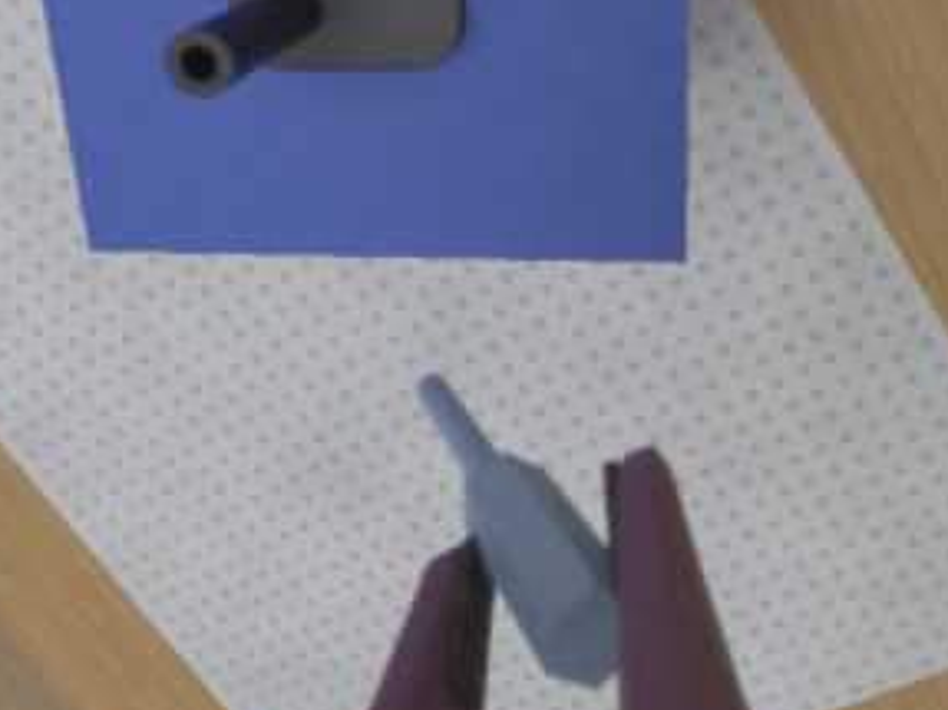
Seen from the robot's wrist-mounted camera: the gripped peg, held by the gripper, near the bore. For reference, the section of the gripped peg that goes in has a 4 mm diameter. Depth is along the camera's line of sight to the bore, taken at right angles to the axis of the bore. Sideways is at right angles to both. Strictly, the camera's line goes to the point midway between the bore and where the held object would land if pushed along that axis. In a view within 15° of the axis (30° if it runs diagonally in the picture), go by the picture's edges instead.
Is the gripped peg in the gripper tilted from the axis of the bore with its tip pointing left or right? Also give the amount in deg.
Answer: 13° left

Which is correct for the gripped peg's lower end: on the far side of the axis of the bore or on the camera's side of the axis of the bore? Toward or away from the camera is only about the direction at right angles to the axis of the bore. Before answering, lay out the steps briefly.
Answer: Tip at (431, 387), bore at (198, 64)
Gap along the axis ≈ 1.8 mm
Pushed straight in, it lands at (434, 379)
Its miss has a component of 99.9 px away from the camera
Scale that way ≈ 7.24 px/mm
Offset = 99.9 / 7.24 = 13.8 mm
Final answer: far side

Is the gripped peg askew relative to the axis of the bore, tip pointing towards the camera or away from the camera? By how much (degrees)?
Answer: 26° away

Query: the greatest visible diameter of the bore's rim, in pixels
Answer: 39

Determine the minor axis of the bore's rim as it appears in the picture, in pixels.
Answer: 33

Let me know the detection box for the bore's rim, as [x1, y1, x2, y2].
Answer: [180, 45, 216, 82]

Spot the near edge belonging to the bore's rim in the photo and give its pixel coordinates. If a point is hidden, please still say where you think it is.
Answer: (208, 50)

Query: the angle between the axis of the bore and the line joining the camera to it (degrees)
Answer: 30

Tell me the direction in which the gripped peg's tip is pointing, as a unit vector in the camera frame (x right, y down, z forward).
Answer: [-0.33, -0.10, 0.94]

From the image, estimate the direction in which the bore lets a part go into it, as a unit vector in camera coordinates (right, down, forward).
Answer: [0.13, -0.31, 0.94]
